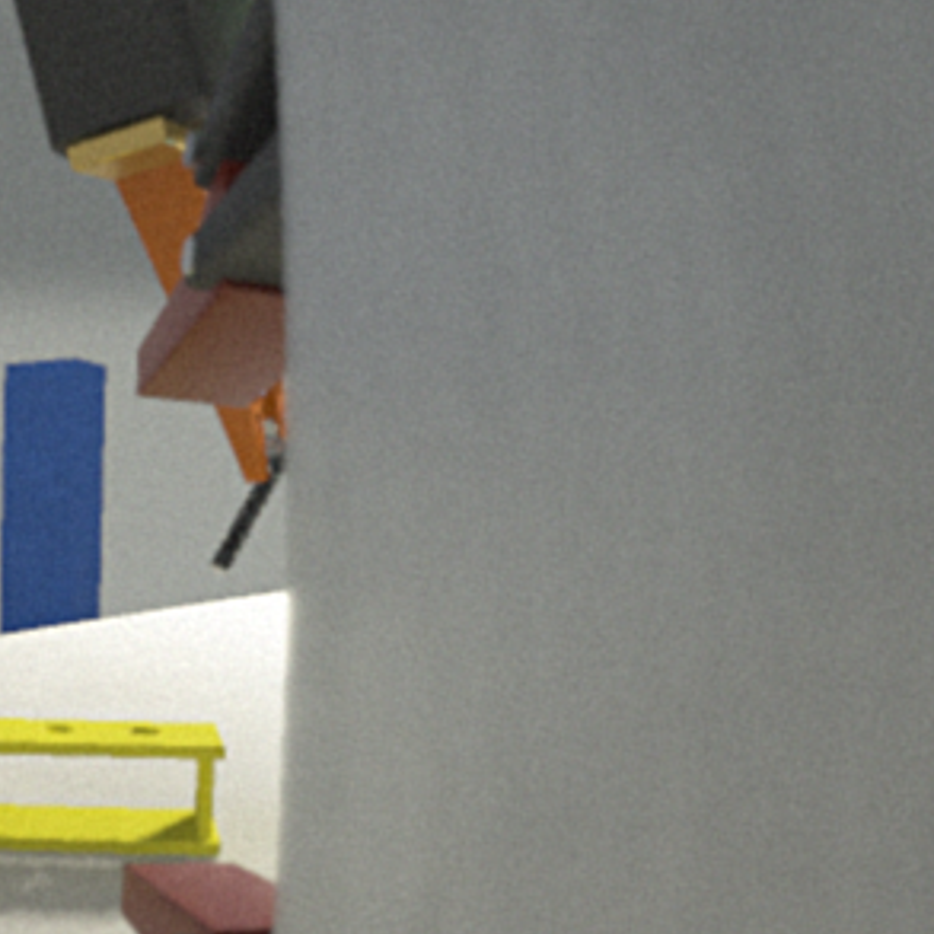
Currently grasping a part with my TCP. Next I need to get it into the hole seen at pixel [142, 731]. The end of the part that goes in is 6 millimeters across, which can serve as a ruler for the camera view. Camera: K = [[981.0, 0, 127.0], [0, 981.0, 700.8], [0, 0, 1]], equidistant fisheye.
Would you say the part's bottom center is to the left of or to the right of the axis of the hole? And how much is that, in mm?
18 mm right
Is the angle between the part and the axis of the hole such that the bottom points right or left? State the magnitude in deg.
27° left
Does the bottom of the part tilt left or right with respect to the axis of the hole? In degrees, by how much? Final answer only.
27° left
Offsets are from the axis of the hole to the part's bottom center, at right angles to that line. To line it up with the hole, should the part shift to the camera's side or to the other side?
the camera's side
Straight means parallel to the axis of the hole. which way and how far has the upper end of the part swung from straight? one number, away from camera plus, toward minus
+16°
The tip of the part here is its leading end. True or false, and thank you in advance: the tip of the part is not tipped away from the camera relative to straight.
True
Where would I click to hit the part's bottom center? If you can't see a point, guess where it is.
(218, 570)
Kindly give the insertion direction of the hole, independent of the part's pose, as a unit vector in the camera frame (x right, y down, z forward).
[-0.02, 0.98, 0.18]
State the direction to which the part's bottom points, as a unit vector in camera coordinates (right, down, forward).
[-0.49, 0.87, -0.06]
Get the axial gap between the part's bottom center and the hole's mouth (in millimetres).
40
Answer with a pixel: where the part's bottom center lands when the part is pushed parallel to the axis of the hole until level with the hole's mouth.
(212, 721)
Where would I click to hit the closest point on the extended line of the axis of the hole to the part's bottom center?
(146, 571)
